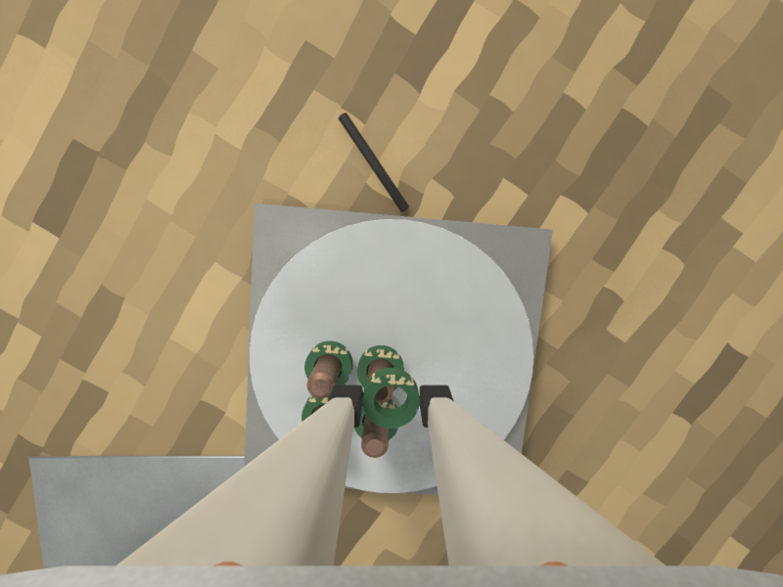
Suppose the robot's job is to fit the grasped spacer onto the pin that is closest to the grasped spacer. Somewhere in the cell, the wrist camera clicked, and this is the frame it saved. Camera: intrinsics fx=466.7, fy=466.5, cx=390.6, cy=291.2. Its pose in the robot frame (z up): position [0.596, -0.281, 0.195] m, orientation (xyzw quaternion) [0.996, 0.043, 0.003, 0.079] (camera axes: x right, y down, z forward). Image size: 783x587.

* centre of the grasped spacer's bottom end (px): (390, 393)
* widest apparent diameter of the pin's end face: 18 px
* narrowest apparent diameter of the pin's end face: 17 px
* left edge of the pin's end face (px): (370, 391)
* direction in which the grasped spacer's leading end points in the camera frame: [-0.01, -0.19, 0.98]
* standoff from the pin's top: 5.0 mm

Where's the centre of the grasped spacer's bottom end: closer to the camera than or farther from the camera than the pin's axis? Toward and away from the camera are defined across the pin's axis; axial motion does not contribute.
closer

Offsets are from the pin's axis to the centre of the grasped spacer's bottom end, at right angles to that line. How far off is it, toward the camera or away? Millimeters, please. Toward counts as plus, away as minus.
+1.7 mm

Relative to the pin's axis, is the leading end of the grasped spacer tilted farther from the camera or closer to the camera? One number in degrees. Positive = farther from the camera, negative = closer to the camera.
-2

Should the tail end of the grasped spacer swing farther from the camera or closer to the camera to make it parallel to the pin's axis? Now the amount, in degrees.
2° closer

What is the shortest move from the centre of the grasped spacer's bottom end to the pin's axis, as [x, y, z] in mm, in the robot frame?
[-3.9, -1.9, 0.0]

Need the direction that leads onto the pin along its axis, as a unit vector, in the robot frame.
[0.00, 0.00, -1.00]

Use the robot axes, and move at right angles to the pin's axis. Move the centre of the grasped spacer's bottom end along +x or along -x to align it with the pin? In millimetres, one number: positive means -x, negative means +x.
3.9

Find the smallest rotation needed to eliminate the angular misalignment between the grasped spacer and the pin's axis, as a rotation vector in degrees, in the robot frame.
[-2, -1, 0]
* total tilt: 2°
